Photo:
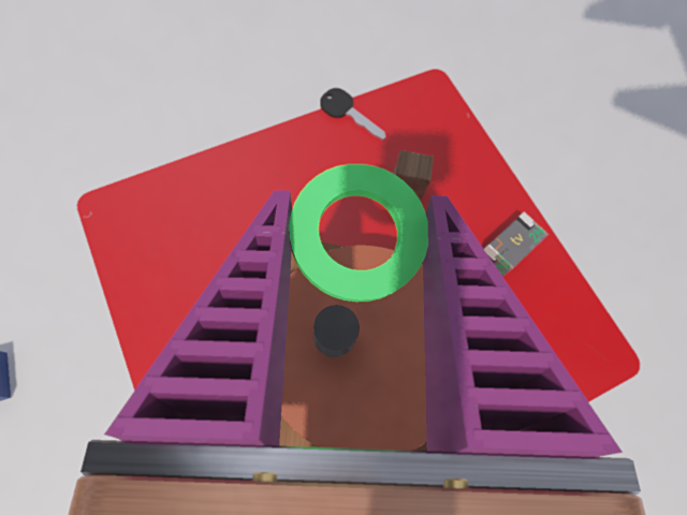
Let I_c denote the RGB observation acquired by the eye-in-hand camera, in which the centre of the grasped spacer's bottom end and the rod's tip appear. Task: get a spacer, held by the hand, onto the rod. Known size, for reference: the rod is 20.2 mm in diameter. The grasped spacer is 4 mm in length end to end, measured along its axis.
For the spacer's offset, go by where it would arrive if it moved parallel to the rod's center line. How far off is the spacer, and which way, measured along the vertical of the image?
5.7 mm toward the top
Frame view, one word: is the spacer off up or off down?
up
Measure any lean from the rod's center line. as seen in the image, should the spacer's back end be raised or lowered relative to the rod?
it should be raised.
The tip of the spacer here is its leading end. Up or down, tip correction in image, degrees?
Down 8°
